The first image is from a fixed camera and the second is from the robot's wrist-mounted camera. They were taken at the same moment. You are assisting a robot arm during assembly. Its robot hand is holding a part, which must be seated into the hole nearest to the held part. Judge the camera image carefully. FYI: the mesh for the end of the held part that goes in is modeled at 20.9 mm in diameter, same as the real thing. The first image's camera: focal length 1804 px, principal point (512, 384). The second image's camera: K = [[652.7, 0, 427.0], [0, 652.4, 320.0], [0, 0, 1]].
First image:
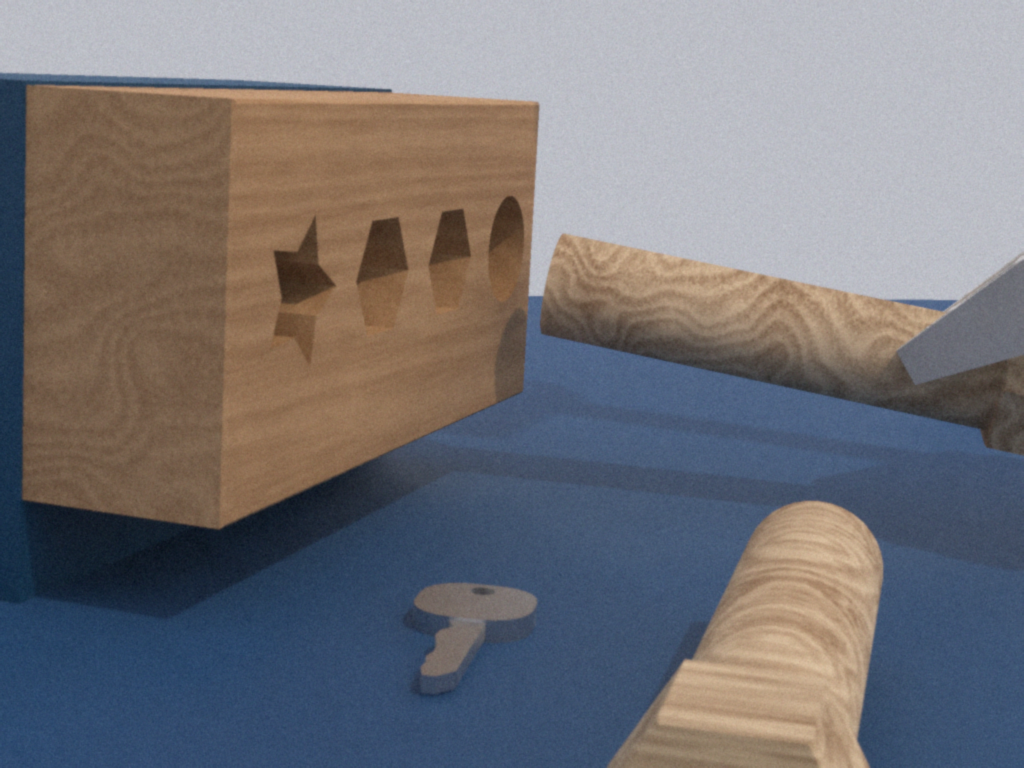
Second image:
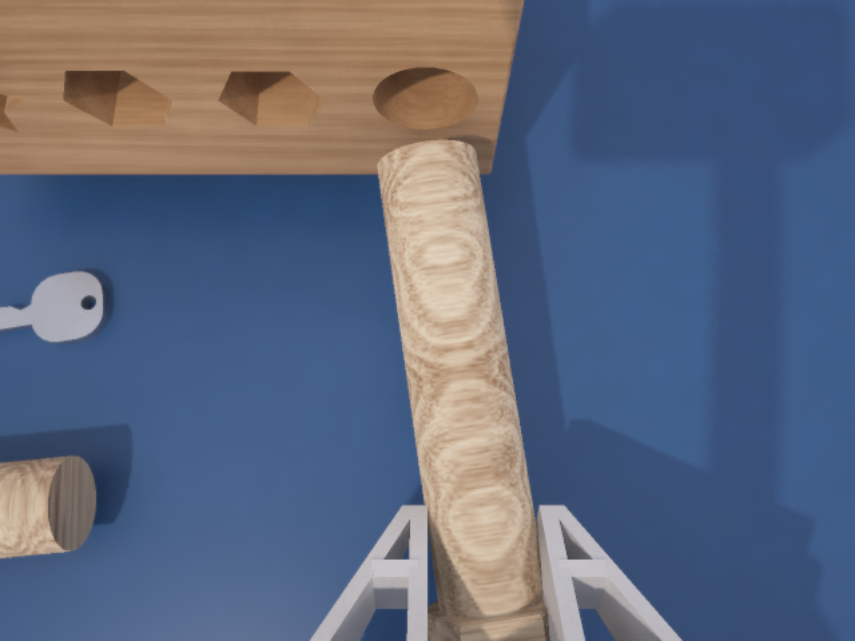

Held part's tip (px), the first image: (553, 283)
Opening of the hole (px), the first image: (506, 248)
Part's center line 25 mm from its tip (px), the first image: (674, 309)
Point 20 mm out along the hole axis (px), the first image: (601, 257)
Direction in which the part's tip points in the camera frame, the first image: [-0.96, -0.21, 0.16]
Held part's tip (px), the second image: (426, 161)
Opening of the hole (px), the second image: (425, 100)
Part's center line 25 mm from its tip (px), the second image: (444, 276)
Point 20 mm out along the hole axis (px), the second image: (425, 189)
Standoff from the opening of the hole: 10.3 mm
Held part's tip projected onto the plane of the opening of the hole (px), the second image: (426, 117)
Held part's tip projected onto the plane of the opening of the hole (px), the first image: (505, 279)

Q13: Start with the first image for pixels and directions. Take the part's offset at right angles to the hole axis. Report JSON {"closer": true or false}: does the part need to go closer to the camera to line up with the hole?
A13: {"closer": true}

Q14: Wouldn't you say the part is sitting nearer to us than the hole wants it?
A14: No

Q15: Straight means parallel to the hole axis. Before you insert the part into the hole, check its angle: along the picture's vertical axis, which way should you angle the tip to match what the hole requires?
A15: Down

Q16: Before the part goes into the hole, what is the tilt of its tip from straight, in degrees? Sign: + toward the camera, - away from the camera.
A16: +9°

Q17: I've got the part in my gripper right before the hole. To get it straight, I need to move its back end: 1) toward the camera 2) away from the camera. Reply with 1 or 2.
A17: 1
